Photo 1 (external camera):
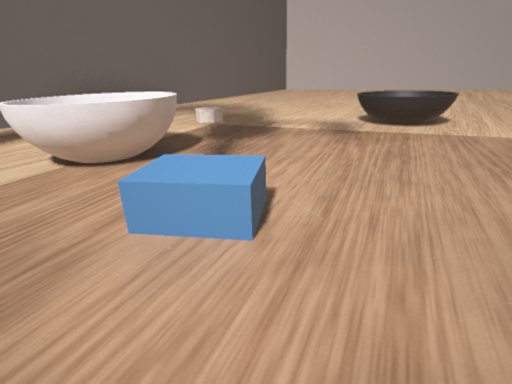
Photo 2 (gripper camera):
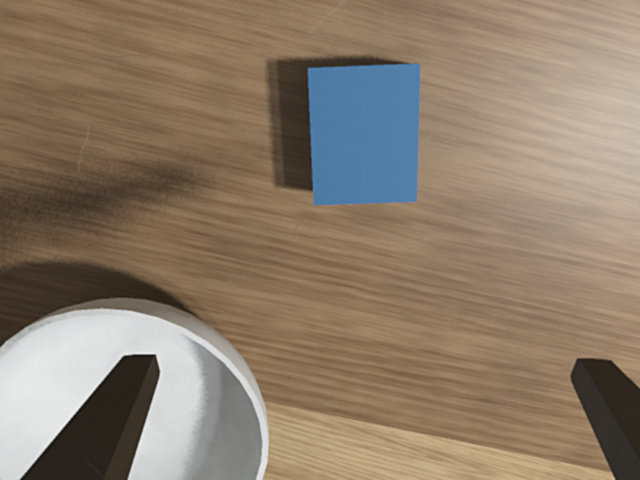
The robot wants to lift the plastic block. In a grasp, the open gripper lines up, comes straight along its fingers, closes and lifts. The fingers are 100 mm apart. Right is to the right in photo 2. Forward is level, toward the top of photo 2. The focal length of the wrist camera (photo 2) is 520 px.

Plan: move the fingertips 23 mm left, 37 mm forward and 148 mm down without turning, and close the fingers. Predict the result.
A finger hits the plastic block on the way in.

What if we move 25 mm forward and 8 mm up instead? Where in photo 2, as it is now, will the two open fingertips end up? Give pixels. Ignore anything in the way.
[134, 282] and [610, 286]

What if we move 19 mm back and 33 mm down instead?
[196, 357] and [516, 360]
